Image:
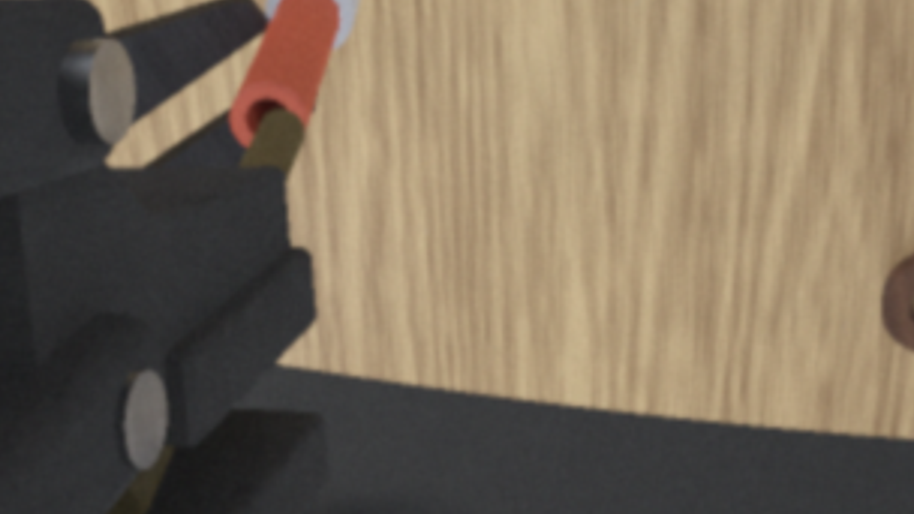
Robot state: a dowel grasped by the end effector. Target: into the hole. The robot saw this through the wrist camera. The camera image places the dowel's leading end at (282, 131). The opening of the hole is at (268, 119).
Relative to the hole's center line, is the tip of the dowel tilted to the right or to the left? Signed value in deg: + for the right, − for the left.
2
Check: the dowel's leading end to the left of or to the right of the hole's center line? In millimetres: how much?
Right, 1.7 mm
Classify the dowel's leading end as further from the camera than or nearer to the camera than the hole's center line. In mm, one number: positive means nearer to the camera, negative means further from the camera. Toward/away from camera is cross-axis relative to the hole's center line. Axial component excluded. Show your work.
Tip at (282, 131), hole at (268, 119)
Gap along the axis ≈ 9.9 mm
Pushed straight in, it lands at (295, 94)
Its miss has a component of 33.6 px nearer to the camera
Scale that way ≈ 9.14 px/mm
Offset = 33.6 / 9.14 = 3.7 mm
Final answer: 3.7
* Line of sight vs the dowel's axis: 20°
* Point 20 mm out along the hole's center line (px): (235, 201)
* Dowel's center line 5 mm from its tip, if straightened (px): (275, 151)
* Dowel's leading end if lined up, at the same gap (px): (253, 157)
